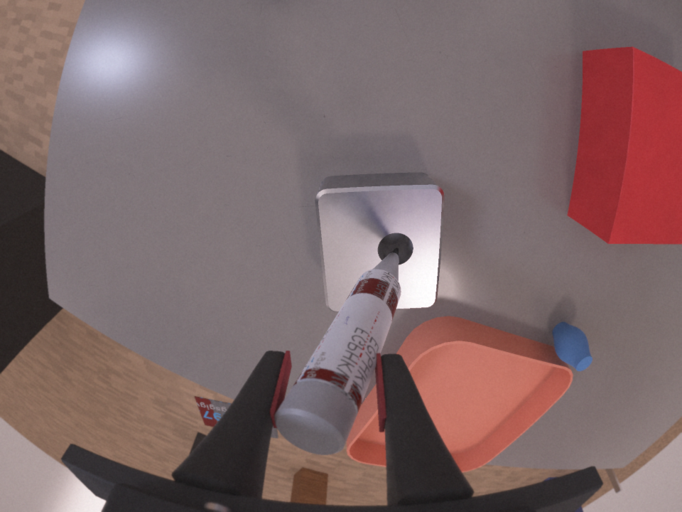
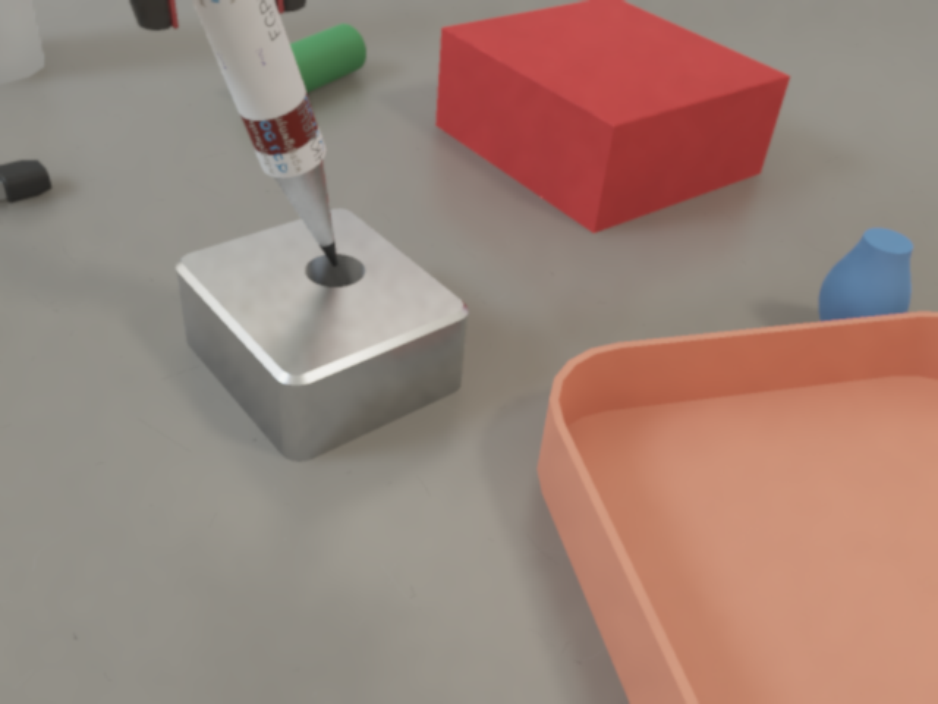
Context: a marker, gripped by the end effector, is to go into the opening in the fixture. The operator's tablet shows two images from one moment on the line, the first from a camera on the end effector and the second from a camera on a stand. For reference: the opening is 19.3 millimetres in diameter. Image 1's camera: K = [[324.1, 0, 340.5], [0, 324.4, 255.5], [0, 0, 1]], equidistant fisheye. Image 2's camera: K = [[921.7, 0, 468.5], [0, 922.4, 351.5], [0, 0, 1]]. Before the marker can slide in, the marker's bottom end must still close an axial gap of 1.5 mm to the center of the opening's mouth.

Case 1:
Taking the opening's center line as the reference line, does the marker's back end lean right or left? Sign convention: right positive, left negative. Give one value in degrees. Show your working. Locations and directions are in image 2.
Leading end at [335, 264]
50 mm back along its center line: [285, 134]
If it were straight, that would be at [333, 118]
The difference has a component of 47.9 px left
At about 3.59 px/mm, that's 47.9 / 3.59 = 13.3 mm
Its back end leans asin(13.3 / 50) = 15° that way, so its leading end points right
Answer: -15
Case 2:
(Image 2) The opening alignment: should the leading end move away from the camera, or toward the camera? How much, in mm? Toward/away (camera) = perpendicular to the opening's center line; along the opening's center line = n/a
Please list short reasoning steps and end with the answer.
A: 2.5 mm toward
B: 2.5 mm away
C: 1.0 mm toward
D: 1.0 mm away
Image 2: leading end at [335, 264], opening at [335, 270]
Image 1: leading end at [396, 249], opening at [395, 249]
Let g be the gap along the axis, d the offset away from image 2's camera, and s the offset to the right in image 2
s ≈ 0.1 mm
In image 2 it looks 1.8 mm out along the axis: 0.83 g + 0.56 d = 1.8
In image 1 it looks 0.1 mm out along the axis: 0.44 g - 0.62 d + 0.64 s = 0.1
Solving: g = 1.5 mm, d = 1.0 mm
Answer: C
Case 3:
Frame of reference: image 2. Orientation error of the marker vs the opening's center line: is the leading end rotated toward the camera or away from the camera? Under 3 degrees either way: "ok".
away
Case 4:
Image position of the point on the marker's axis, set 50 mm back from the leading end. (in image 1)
[374, 299]
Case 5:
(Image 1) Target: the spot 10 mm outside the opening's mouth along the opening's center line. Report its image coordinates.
[397, 258]
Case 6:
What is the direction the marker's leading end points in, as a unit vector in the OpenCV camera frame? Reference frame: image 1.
[0.33, -0.41, 0.85]
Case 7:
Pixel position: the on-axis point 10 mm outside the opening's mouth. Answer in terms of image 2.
[334, 243]
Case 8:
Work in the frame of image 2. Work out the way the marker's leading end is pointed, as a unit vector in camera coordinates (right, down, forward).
[0.17, 0.66, 0.73]
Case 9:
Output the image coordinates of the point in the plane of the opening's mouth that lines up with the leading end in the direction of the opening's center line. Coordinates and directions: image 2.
[335, 268]
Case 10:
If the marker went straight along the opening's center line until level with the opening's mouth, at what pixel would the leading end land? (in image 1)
[396, 248]
